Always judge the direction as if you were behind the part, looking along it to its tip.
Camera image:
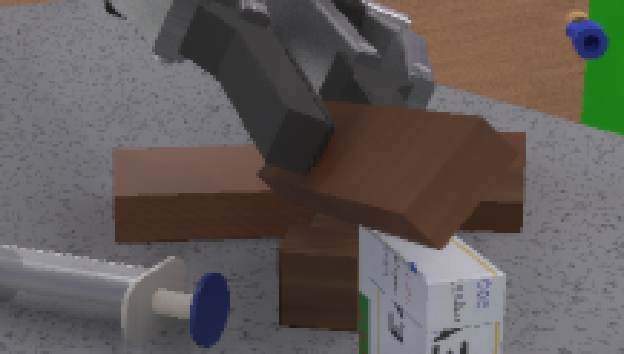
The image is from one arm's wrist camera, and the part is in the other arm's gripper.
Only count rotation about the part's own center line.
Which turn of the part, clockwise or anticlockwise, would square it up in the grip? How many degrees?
Clockwise, 24°

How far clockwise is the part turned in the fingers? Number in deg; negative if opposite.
-24
